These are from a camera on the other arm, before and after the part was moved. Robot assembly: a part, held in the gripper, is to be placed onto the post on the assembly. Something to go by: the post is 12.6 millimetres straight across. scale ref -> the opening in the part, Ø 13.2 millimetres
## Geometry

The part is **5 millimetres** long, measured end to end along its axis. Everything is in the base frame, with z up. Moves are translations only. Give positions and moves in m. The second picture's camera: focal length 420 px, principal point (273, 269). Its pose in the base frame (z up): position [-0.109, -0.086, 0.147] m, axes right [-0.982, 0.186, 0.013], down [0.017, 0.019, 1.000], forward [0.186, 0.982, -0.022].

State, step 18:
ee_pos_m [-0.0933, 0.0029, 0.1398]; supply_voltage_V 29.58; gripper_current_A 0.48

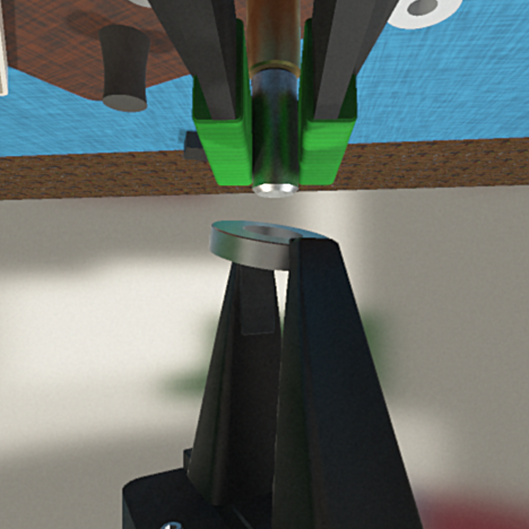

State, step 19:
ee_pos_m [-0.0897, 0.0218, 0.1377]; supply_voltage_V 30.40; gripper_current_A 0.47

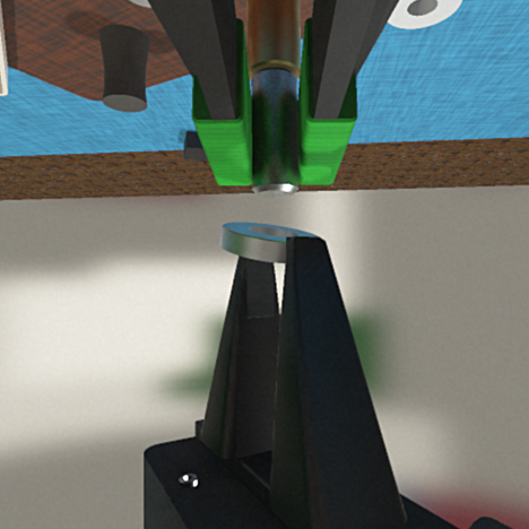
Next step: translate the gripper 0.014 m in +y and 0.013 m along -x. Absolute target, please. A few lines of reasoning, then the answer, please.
Now at [-0.0897, 0.0218, 0.1377]
Move by [-0.0130, 0.0140, 0.0000]
x: -0.0897 - 0.0130 = -0.1027
y: 0.0218 + 0.0140 = 0.0358
z: 0.1377 + 0.0000 = 0.1377
Answer: [-0.1027, 0.0358, 0.1377]
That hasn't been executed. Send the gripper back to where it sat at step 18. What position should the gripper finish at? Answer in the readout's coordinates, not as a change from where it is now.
[-0.0933, 0.0029, 0.1398]
